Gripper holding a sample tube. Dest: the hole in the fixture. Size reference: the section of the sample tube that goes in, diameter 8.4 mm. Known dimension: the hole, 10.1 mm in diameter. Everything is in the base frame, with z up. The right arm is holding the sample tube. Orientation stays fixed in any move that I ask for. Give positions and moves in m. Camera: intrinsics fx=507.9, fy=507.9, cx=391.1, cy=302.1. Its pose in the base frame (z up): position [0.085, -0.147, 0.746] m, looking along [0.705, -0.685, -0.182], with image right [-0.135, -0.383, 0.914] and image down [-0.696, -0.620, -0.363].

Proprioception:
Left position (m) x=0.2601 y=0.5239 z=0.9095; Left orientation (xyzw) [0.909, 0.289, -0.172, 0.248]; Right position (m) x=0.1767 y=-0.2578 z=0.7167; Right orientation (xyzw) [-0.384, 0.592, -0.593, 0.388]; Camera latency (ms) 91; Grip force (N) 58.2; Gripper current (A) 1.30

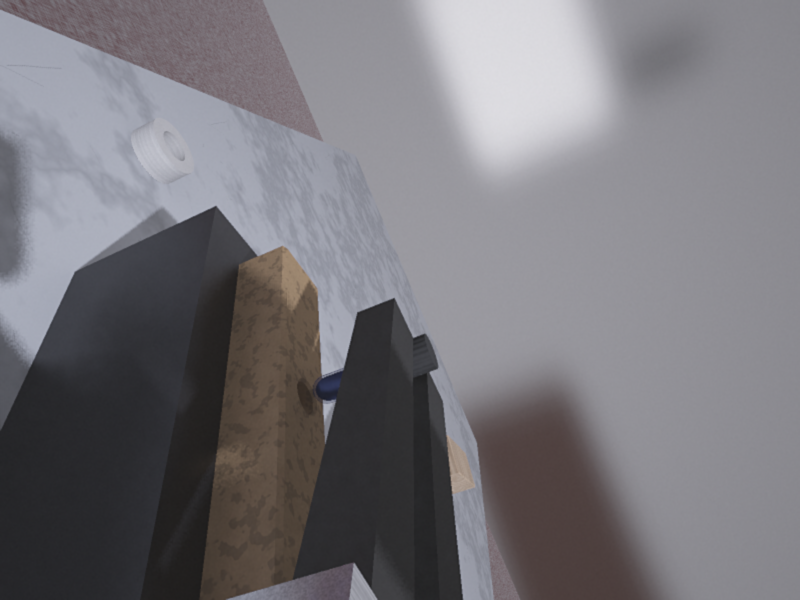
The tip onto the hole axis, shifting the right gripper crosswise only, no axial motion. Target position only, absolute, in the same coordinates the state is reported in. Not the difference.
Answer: x=0.1765 y=-0.2577 z=0.7167
